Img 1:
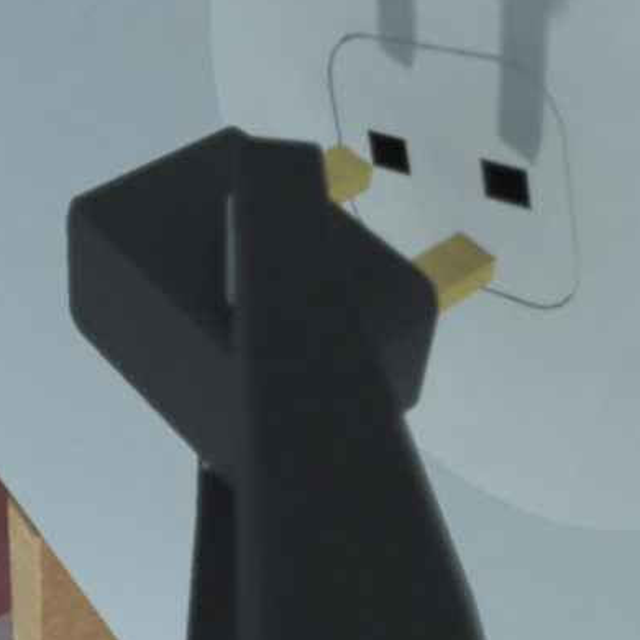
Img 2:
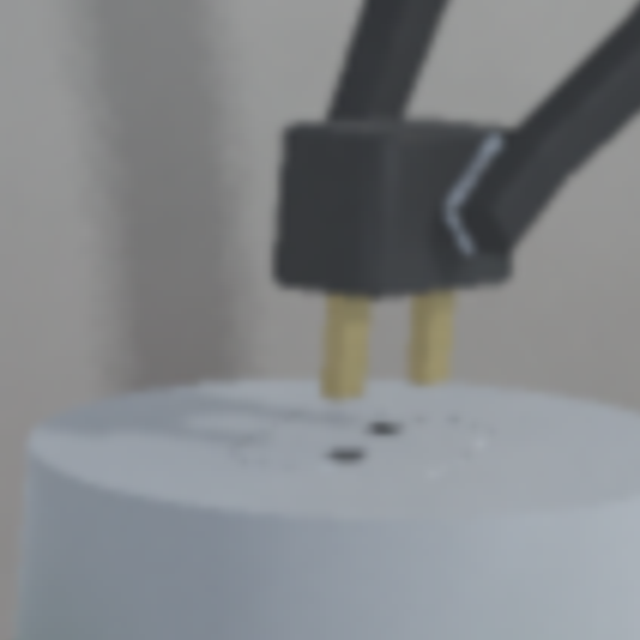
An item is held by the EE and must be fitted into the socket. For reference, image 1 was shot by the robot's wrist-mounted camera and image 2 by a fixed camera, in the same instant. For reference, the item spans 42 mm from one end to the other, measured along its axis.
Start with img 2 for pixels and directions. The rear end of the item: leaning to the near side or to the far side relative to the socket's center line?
Far side
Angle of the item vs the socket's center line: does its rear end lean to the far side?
Yes
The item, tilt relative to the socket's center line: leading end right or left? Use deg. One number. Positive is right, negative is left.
0
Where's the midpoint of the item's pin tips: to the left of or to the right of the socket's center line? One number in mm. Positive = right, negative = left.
2.7
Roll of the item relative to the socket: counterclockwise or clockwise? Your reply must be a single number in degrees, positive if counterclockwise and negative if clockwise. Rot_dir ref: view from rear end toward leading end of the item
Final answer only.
-23
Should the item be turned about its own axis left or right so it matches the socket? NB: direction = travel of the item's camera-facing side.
Right
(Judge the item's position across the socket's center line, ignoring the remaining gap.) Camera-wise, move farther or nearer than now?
Nearer
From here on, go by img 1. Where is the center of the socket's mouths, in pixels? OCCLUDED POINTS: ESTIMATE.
(444, 167)
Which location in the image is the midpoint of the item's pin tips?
(415, 207)
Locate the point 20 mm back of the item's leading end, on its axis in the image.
(303, 271)
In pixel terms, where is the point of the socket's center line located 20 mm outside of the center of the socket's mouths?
(334, 225)
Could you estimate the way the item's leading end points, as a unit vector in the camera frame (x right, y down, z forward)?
[0.75, -0.36, 0.56]
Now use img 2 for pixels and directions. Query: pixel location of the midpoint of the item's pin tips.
(385, 390)
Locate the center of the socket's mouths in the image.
(365, 441)
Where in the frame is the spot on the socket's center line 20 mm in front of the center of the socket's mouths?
(373, 315)
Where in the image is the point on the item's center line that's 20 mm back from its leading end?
(394, 264)
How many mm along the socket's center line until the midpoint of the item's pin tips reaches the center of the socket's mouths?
7.9 mm
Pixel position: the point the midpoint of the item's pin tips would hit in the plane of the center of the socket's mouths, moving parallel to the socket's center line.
(382, 440)
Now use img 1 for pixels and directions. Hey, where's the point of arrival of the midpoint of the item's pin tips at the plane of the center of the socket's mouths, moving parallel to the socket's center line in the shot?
(456, 185)
